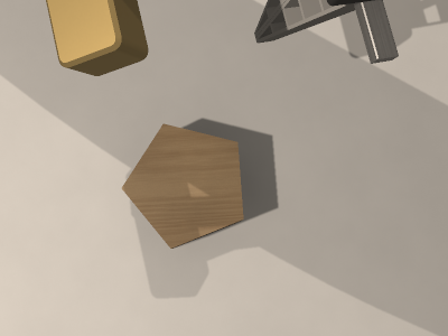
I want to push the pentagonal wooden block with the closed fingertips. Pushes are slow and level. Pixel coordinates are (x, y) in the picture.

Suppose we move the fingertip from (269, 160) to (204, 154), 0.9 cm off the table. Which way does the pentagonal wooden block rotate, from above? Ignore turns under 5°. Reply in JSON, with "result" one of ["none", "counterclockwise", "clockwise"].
{"result": "counterclockwise"}
